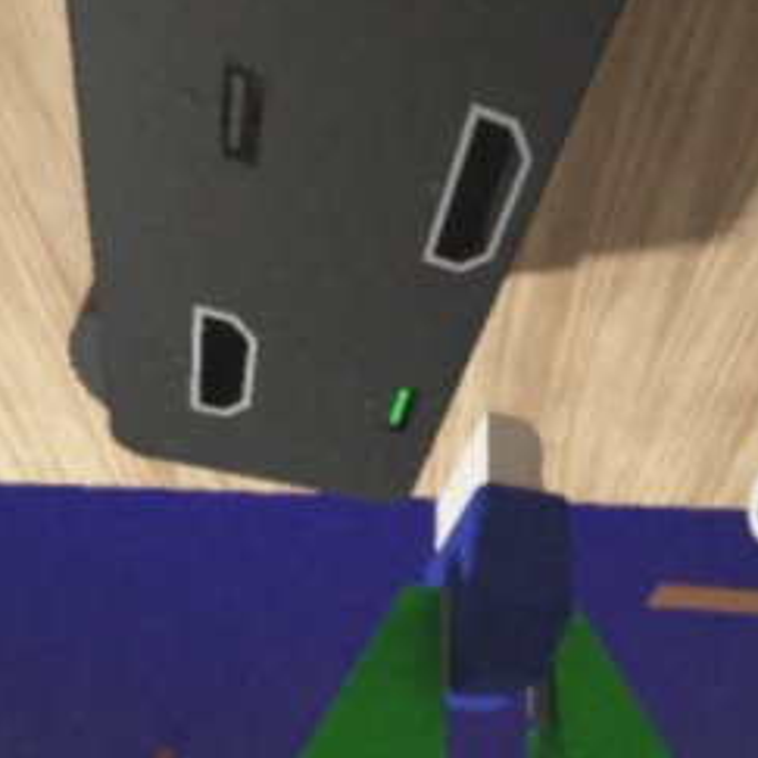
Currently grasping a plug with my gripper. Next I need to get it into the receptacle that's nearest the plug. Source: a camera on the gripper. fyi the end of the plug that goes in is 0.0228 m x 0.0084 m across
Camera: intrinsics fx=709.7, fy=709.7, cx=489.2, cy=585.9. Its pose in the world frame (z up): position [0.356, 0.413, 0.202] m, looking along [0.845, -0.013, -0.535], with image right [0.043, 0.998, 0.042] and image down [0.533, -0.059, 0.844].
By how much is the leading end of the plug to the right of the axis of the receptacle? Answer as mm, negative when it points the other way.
-0.6
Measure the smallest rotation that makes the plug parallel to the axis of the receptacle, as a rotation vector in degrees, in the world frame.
[-3, -10, 0]
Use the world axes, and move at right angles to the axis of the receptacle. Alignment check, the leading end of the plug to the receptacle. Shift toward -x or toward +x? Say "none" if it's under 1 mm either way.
-x
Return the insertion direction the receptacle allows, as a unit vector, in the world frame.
[0.00, 0.00, -1.00]
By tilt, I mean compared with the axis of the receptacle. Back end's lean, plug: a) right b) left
b
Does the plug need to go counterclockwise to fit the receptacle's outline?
No
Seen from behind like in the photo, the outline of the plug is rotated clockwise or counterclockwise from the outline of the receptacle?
counterclockwise
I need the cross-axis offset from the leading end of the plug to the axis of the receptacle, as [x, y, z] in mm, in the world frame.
[-9.5, 0.6, 0.0]
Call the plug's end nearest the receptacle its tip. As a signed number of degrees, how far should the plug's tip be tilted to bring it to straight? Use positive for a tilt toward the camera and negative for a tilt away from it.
-10°
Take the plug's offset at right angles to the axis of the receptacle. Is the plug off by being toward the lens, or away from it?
Away from the lens, 9.5 mm.
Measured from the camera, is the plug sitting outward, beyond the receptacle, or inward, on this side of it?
Outward
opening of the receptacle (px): (478, 199)
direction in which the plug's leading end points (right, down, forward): [0.00, -0.92, 0.38]
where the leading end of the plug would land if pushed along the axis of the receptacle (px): (478, 256)
